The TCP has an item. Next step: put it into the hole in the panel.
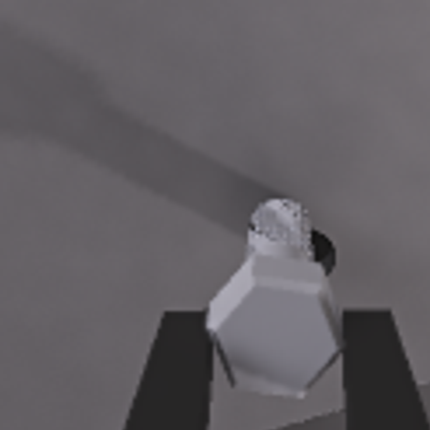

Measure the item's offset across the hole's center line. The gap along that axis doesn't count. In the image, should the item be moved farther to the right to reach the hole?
Yes

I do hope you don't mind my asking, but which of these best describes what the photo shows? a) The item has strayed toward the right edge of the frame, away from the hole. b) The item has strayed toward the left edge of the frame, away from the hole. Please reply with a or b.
b

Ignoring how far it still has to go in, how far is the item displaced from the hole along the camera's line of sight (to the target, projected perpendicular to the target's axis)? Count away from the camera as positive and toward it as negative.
-5.0 mm

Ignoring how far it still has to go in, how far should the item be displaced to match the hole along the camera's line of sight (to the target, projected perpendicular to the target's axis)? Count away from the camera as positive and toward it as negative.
+5.0 mm

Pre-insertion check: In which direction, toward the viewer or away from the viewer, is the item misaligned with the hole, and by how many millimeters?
Toward the viewer, 5.0 mm

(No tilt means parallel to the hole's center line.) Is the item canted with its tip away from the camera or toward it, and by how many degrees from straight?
Tip away from the camera, 10°
